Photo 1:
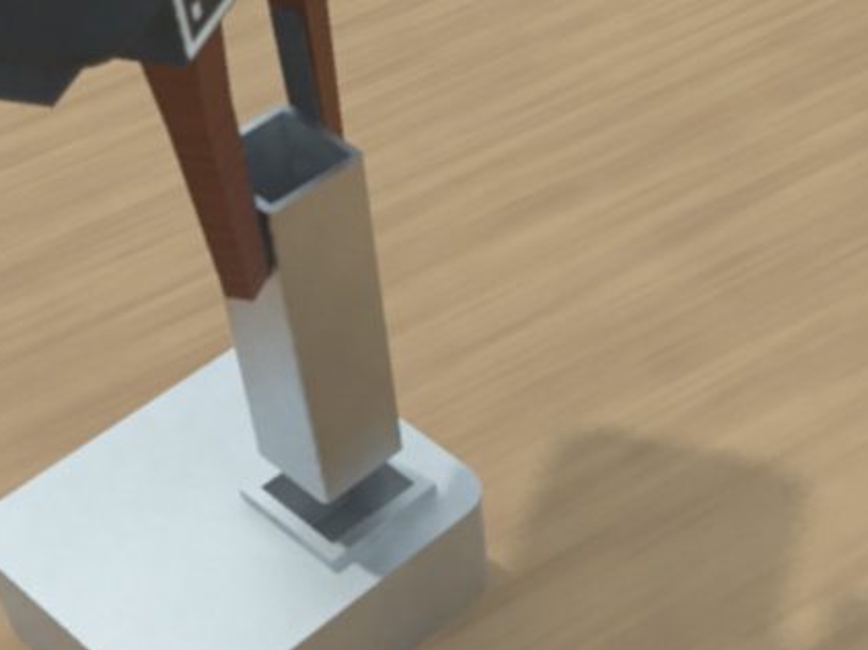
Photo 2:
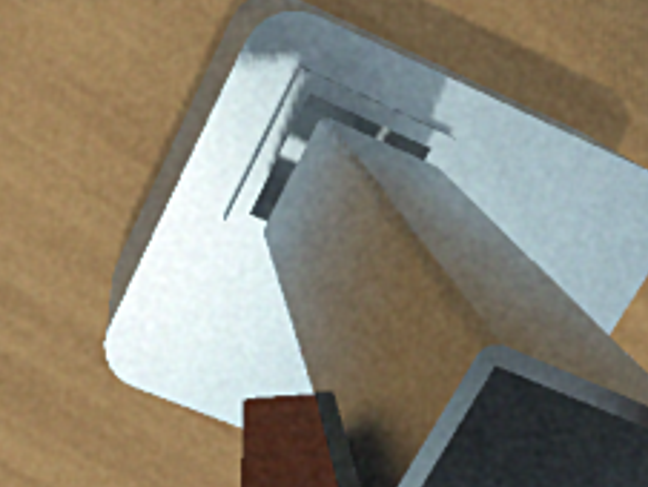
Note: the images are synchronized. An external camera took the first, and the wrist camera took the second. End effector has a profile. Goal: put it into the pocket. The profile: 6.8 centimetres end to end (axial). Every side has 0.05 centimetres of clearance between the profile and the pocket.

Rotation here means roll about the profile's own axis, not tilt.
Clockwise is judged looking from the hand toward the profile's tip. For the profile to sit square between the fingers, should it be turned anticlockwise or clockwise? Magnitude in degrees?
anticlockwise, 28.2 deg
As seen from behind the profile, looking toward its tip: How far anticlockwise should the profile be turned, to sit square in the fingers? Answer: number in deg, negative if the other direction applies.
+28.2
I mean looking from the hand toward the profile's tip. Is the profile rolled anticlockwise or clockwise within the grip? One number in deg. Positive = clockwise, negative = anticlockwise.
+28.2
